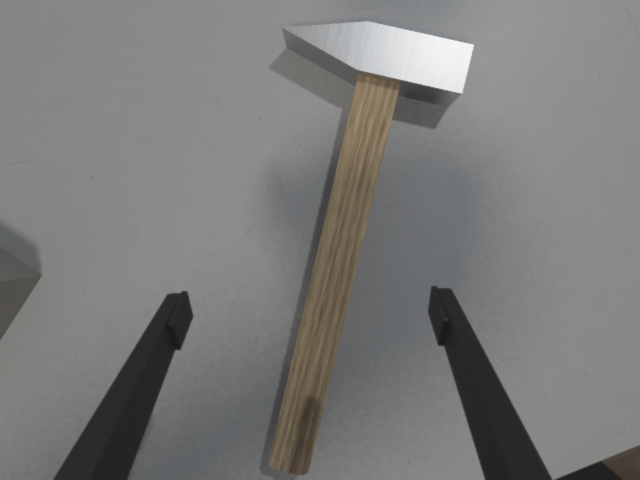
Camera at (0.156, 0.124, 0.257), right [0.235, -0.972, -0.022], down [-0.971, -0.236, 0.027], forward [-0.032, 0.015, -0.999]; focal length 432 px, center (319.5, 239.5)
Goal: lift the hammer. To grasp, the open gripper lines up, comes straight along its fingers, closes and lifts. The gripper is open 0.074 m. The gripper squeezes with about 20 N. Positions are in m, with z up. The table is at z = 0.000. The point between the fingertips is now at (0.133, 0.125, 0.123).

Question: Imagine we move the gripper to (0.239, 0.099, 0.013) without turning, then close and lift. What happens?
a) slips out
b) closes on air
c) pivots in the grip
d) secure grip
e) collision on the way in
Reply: d

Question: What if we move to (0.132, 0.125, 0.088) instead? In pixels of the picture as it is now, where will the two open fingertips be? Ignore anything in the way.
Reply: (219, 288) and (408, 284)

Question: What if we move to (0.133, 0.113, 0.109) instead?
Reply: (237, 304) and (454, 300)
